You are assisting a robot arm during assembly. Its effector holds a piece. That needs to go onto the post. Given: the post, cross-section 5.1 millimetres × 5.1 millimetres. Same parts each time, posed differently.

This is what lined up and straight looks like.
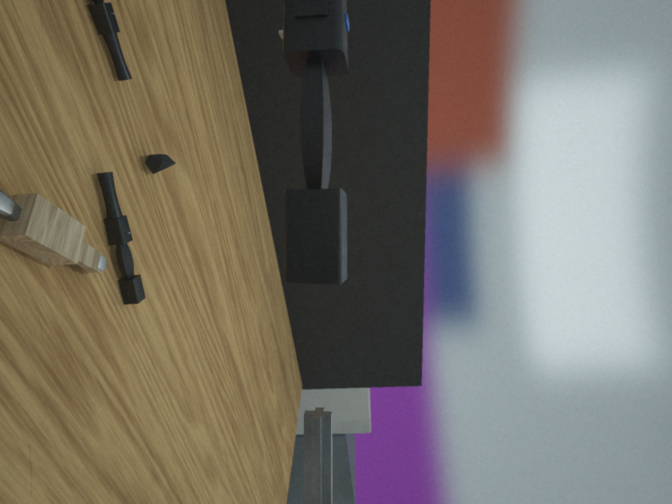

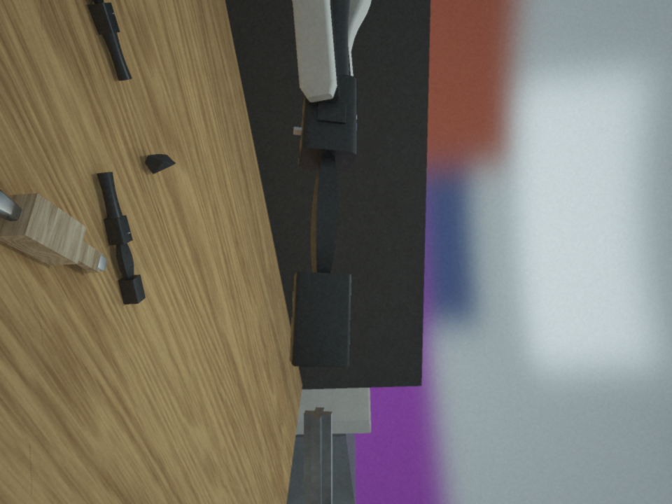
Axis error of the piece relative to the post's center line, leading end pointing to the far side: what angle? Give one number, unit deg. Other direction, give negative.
-11
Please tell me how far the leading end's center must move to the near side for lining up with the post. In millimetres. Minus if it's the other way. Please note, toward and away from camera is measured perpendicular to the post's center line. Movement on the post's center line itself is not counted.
0
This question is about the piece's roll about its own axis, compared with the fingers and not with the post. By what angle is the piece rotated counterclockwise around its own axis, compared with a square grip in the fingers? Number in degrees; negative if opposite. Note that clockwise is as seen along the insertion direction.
22
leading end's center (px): [317, 364]
